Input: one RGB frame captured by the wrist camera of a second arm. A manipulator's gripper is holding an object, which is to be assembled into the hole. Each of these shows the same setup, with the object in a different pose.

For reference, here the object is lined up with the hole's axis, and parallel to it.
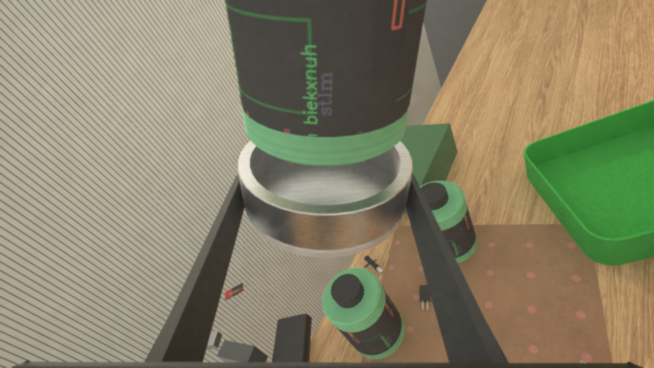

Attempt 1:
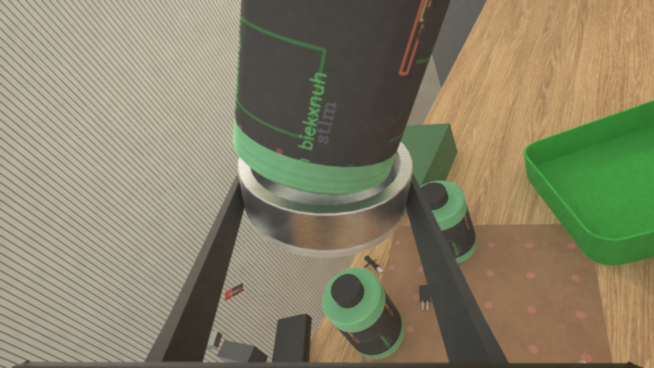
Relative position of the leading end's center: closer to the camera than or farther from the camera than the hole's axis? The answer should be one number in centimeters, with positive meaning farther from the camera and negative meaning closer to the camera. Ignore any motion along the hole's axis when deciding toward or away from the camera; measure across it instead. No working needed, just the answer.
-0.6

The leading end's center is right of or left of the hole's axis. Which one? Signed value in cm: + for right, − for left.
-0.5

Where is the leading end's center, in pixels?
(313, 151)

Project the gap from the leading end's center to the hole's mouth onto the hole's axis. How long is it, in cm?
0.6 cm

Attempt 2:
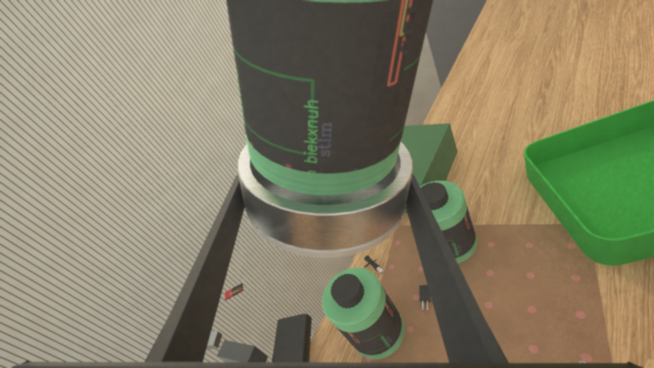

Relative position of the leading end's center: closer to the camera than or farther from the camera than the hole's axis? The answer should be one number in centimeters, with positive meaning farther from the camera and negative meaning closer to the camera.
0.2

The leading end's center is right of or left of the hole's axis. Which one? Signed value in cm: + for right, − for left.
-0.1

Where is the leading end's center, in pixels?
(322, 147)

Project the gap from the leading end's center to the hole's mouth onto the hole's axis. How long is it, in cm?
0.3 cm

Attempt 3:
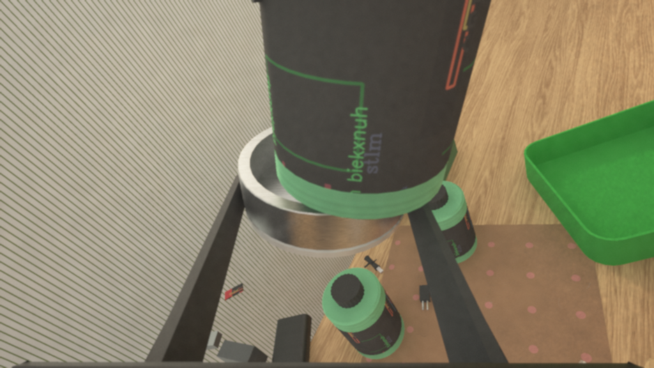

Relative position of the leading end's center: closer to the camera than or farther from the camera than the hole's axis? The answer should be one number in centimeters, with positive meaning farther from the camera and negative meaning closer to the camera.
-1.4

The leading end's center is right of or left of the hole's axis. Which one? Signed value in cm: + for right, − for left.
1.4

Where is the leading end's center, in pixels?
(358, 166)

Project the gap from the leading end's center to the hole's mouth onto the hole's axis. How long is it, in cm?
0.4 cm

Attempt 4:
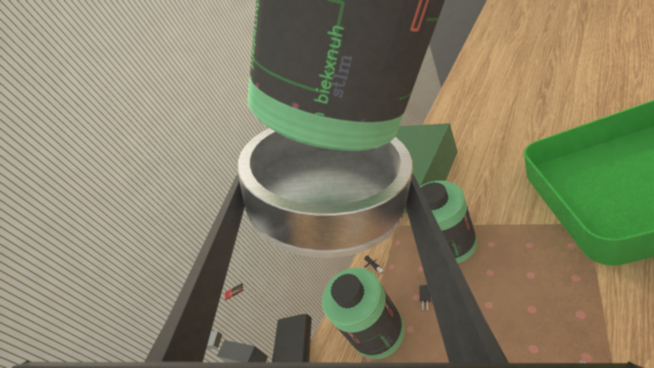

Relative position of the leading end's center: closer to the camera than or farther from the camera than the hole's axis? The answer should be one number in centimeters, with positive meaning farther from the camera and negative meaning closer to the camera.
0.8

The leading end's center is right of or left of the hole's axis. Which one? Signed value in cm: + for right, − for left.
-0.1

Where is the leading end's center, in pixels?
(323, 115)

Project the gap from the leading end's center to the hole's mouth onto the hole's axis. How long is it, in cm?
1.5 cm

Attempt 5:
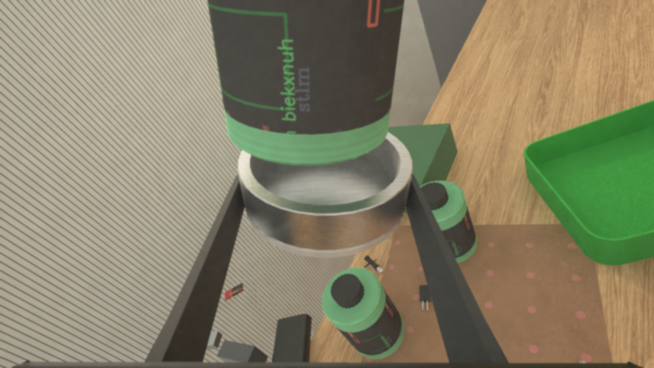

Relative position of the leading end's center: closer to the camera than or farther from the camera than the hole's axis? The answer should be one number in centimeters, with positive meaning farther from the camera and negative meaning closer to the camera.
-0.1

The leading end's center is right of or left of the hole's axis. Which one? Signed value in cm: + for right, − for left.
-0.7

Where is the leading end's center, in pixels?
(308, 128)

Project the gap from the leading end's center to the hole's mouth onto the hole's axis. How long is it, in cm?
1.4 cm

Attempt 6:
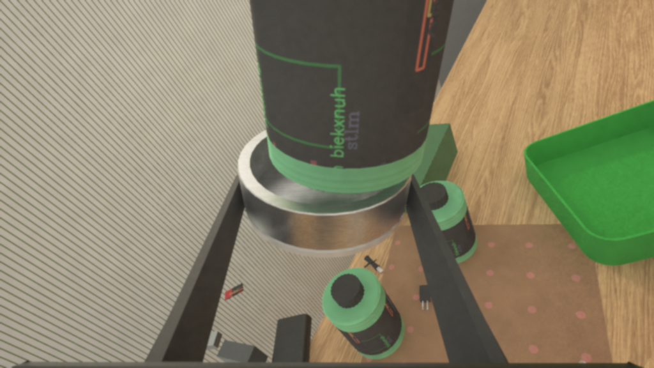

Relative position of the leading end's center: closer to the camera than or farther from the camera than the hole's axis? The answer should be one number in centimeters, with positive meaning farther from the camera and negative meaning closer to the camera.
-0.1

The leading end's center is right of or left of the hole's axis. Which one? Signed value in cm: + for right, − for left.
0.9

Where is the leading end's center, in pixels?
(345, 149)

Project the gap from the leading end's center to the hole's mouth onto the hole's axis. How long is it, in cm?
0.4 cm

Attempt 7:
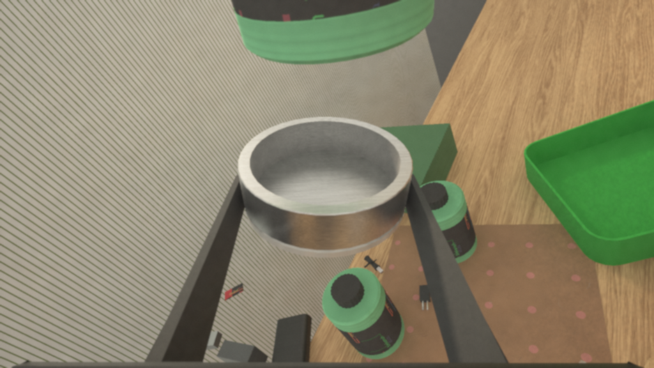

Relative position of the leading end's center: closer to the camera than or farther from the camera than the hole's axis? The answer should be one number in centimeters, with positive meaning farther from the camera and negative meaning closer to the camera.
0.1

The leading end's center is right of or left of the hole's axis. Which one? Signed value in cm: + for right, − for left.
0.4

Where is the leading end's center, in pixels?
(335, 28)

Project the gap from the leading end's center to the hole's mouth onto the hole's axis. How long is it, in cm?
5.2 cm
